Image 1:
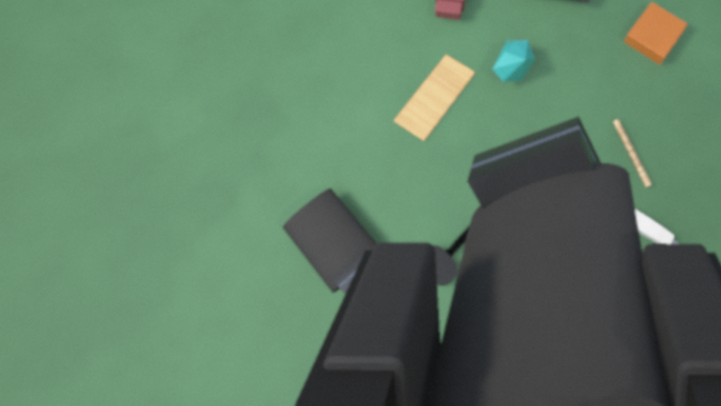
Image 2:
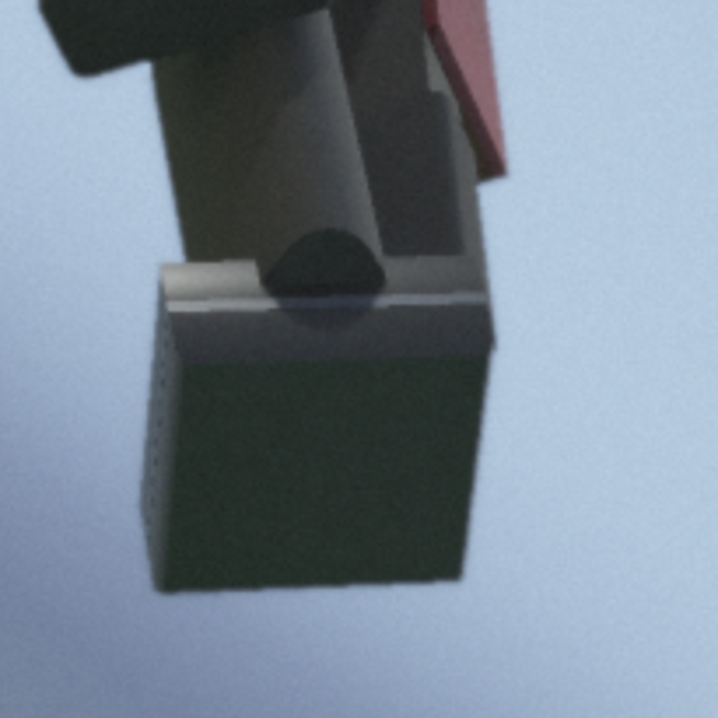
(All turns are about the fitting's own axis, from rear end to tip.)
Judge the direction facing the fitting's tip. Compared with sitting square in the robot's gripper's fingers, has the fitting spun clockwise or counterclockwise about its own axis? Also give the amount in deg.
clockwise, 24°
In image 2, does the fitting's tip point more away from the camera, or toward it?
toward
